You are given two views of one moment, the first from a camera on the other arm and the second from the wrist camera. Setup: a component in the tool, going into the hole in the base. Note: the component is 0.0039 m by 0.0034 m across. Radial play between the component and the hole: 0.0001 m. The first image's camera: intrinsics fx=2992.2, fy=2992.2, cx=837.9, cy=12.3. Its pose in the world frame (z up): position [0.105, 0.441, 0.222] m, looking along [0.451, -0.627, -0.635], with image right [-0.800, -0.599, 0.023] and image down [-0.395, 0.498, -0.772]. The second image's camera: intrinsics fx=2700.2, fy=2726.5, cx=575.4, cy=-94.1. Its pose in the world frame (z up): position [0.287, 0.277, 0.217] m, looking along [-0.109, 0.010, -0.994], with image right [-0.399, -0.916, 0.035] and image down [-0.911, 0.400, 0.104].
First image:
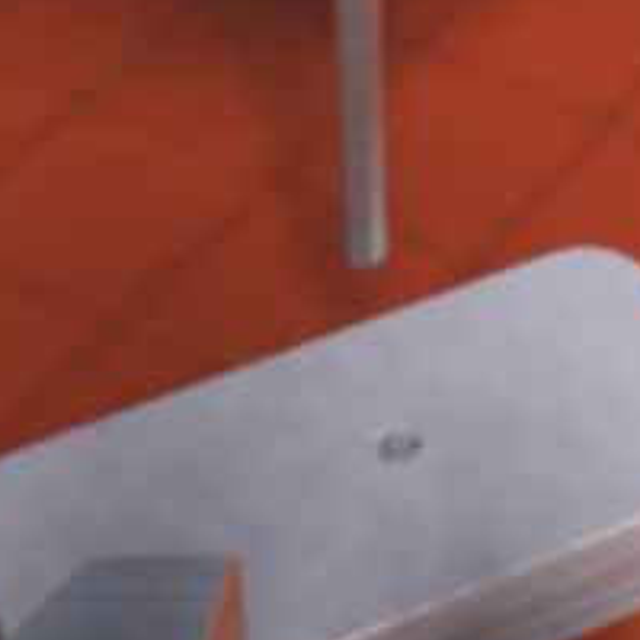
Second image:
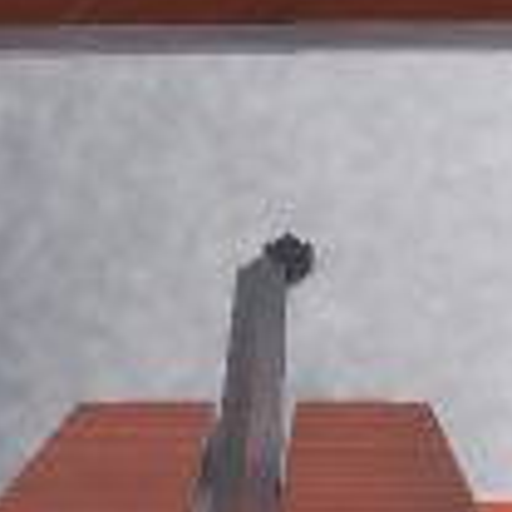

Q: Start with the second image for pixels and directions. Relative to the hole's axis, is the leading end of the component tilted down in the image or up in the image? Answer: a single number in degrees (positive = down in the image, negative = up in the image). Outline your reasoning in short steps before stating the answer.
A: Leading end at (261, 282)
30 mm back along its center line: (253, 408)
If it were straight, that would be at (220, 408)
The difference has a component of 0.3 px up in the image
At about 16.96 px/mm, that's 0.3 / 16.96 = 0.0 mm
Its back end leans asin(0.0 / 30) = 0° that way
So: 0
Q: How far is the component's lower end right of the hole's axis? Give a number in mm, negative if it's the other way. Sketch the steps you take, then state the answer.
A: Leading end at (261, 282), hole at (287, 260)
Gap along the axis ≈ 21.4 mm
Pushed straight in, it lands at (284, 215)
Its miss has a component of 2.7 px left
Scale that way ≈ 13.03 px/mm
Offset = 2.7 / 13.03 = 0.2 mm
So: -0.2
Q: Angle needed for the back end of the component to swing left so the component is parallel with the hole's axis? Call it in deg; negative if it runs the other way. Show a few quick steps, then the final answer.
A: Leading end at (261, 282)
30 mm back along its center line: (253, 408)
If it were straight, that would be at (220, 408)
The difference has a component of 32.8 px right
At about 17.29 px/mm, that's 32.8 / 17.29 = 1.9 mm
Its back end leans asin(1.9 / 30) = 4° that way, so its leading end points left
So: +4
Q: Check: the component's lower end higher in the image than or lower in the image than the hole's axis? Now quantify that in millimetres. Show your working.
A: Leading end at (261, 282), hole at (287, 260)
Gap along the axis ≈ 21.4 mm
Pushed straight in, it lands at (284, 215)
Its miss has a component of 45.8 px up in the image
Scale that way ≈ 12.87 px/mm
Offset = 45.8 / 12.87 = 3.6 mm
So: higher, 3.6 mm
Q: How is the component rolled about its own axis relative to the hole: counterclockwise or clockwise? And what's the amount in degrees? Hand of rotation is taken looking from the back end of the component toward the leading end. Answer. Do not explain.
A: 0 deg
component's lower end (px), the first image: (363, 255)
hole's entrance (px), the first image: (398, 443)
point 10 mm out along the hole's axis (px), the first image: (390, 368)
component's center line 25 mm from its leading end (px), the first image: (357, 36)
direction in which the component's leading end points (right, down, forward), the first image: [-0.08, 0.79, 0.61]
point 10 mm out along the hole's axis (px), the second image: (277, 292)
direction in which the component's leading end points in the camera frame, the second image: [-0.10, -0.10, 0.99]
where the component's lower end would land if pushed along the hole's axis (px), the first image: (380, 419)
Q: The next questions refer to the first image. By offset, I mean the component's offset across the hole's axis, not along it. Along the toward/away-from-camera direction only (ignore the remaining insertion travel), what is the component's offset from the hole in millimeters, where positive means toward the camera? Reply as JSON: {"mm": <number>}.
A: {"mm": -3.3}
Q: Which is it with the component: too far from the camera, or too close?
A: Too far from the camera, 3.3 mm.
